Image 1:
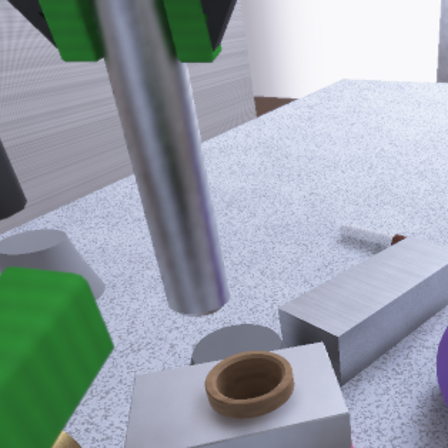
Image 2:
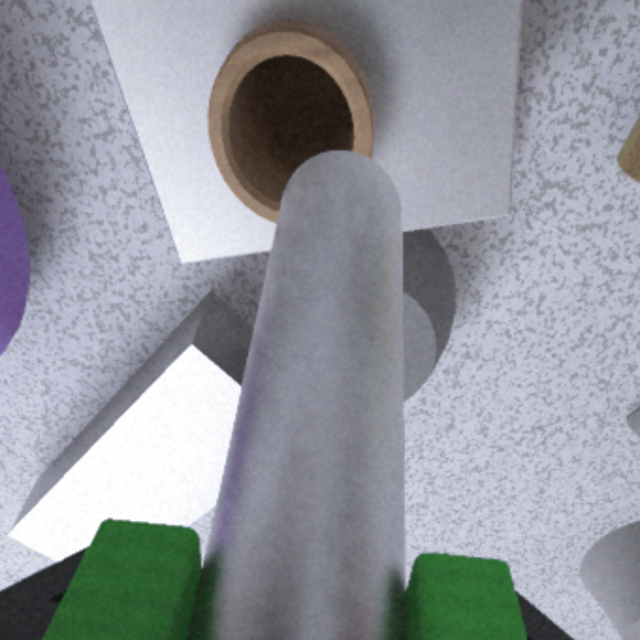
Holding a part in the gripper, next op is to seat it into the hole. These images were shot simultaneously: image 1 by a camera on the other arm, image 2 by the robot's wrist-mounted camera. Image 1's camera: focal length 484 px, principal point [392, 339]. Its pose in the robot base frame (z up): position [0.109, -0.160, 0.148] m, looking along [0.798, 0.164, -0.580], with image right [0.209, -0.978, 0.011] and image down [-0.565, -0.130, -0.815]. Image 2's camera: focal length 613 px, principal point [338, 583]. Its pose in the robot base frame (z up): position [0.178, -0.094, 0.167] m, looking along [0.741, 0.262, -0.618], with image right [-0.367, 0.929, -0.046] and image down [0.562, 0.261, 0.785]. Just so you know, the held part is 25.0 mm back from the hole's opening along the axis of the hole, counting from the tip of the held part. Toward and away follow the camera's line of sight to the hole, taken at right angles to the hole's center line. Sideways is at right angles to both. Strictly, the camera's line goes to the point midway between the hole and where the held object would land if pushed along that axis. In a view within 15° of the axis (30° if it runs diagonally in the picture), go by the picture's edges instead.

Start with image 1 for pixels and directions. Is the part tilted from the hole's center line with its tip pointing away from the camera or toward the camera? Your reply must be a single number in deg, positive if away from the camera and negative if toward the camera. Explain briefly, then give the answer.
Tip at [201, 306]
50 mm back along its center line: [157, 108]
If it were straight, that would be at [151, 111]
The difference has a component of 3.0 px away from the camera
At about 0.83 px/mm, that's 3.0 / 0.83 = 3.6 mm
Its rear end leans asin(3.6 / 50) = 4° that way, so its tip points toward the camera
So: -4
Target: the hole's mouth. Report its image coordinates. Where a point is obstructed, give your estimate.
[249, 375]
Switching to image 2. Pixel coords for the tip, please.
[341, 212]
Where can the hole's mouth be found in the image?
[290, 138]
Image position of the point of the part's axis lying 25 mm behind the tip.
[330, 322]
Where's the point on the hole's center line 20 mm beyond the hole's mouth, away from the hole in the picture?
[277, 187]
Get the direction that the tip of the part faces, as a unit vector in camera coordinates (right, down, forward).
[0.05, -0.83, 0.56]
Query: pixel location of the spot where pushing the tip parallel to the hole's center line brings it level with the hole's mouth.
[348, 147]
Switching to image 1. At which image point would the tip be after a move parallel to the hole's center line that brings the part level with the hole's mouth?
[218, 375]
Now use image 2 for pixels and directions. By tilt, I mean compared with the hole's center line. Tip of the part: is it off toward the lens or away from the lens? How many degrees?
Toward the lens, 4°
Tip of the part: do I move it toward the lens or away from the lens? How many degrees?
Away from the lens, 4°
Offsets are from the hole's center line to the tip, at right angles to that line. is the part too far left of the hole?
no
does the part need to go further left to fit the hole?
yes
